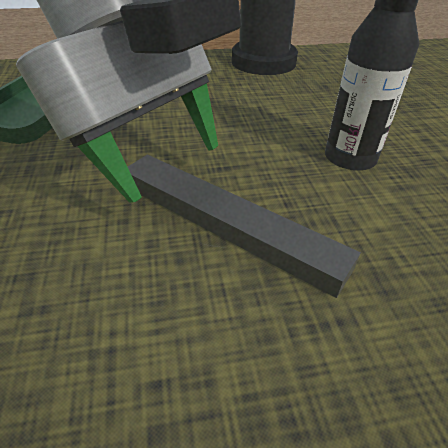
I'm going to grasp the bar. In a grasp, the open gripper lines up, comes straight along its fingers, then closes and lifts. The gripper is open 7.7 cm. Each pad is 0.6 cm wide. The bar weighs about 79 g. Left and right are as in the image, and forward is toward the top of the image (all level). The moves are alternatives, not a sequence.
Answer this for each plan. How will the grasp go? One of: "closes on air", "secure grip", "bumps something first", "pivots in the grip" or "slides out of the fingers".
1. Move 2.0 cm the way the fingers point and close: secure grip
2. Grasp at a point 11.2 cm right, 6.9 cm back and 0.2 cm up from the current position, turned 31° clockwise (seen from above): closes on air
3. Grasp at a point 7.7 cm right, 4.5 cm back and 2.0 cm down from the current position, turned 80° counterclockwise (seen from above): bumps something first
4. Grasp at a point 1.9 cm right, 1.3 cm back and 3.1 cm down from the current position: bumps something first
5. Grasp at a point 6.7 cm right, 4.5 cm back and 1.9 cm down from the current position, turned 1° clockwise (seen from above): secure grip
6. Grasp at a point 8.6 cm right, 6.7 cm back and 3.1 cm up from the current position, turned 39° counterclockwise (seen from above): closes on air
